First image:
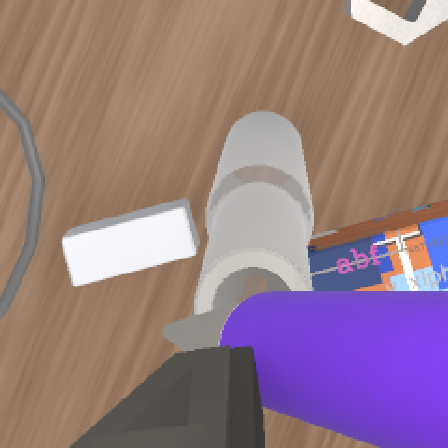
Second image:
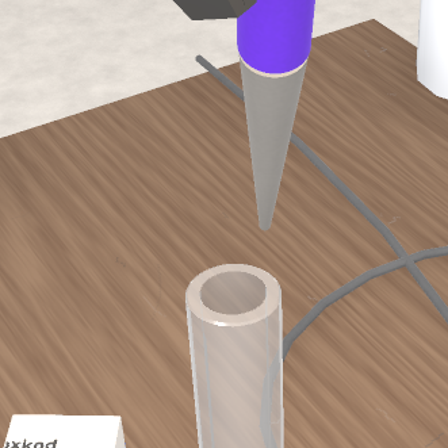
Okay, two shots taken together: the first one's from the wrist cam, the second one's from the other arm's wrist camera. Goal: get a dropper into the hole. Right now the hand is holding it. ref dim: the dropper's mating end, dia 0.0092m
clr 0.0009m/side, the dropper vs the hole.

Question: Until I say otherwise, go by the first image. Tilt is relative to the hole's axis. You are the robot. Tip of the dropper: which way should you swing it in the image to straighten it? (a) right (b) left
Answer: a
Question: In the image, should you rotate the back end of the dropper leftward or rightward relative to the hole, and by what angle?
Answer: Leftward, 13°
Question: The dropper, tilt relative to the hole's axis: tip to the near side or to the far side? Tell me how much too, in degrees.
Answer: 18° to the far side
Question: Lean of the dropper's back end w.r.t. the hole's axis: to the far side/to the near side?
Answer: near side
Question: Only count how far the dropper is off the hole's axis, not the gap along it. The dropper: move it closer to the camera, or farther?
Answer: Closer
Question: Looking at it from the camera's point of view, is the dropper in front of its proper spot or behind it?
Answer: behind
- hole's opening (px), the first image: (253, 309)
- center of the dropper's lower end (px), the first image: (170, 331)
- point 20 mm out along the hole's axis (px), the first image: (250, 361)
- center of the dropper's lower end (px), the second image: (264, 225)
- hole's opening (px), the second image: (233, 292)
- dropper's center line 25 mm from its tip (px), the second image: (269, 138)
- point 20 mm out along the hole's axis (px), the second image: (228, 192)
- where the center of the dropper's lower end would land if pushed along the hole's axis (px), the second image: (265, 257)
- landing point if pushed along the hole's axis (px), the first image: (174, 315)
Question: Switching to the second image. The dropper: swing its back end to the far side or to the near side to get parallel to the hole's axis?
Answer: far side
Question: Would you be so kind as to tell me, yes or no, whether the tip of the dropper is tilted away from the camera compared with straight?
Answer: Yes
